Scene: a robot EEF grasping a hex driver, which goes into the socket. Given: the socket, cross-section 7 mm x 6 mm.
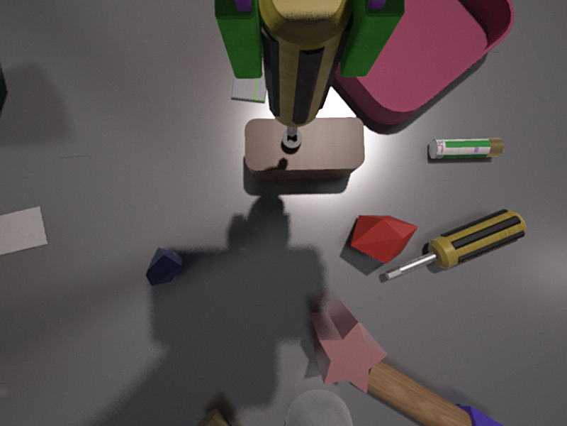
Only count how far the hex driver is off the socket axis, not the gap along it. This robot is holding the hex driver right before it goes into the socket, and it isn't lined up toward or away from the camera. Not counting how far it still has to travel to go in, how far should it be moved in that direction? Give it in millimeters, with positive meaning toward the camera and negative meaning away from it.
-3.4 mm

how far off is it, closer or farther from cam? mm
closer, 3.4 mm

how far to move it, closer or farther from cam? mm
farther, 3.4 mm
